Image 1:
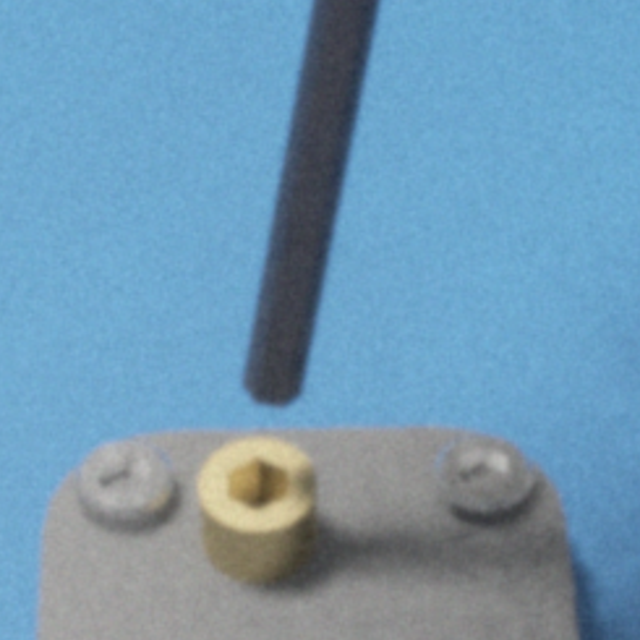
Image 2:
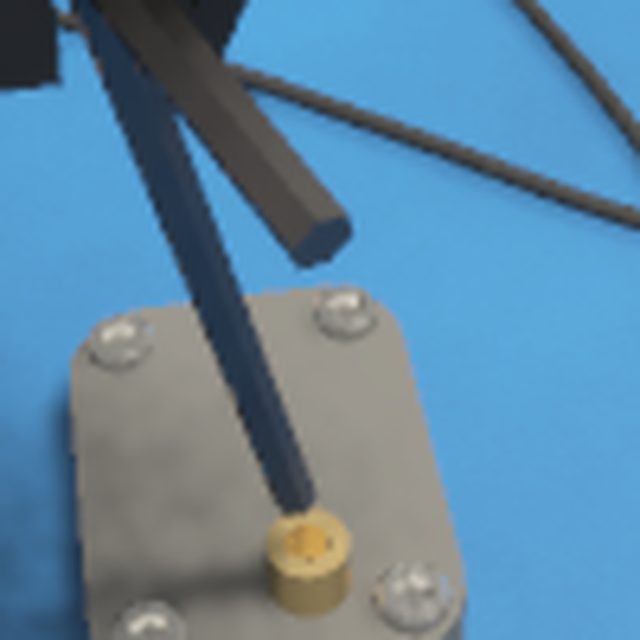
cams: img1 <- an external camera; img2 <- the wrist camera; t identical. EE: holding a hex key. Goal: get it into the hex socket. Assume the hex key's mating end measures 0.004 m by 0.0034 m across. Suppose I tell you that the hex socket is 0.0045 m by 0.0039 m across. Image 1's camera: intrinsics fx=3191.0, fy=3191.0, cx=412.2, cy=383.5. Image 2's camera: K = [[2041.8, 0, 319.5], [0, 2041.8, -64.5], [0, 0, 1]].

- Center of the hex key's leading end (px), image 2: [295, 499]

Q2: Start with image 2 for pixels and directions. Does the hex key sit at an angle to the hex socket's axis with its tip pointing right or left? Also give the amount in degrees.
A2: Right, 8°

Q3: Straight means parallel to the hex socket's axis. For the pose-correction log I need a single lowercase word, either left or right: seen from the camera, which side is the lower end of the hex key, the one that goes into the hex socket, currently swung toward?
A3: right
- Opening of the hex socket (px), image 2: [307, 542]
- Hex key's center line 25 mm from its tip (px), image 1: [336, 56]

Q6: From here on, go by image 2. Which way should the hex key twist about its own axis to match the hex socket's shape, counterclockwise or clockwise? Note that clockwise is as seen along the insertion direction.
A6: Clockwise
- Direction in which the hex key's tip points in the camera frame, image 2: [0.16, 0.64, 0.75]
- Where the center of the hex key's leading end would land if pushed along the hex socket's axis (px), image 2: [298, 554]
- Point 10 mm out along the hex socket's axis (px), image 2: [304, 469]
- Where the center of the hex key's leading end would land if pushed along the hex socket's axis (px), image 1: [273, 469]

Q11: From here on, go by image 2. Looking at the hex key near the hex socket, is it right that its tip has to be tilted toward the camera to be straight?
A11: Yes

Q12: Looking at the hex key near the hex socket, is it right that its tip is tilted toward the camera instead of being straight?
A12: No
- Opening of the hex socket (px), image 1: [258, 484]
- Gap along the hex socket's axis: 7.7 mm

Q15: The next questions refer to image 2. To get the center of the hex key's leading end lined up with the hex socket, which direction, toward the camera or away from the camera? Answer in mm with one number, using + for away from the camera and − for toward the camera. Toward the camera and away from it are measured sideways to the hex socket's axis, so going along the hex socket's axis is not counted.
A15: 1.3

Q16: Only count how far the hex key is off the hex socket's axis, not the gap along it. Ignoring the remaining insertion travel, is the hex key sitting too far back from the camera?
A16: No.
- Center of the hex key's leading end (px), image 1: [271, 393]
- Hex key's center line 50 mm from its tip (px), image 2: [175, 192]
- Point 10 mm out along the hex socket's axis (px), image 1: [254, 384]
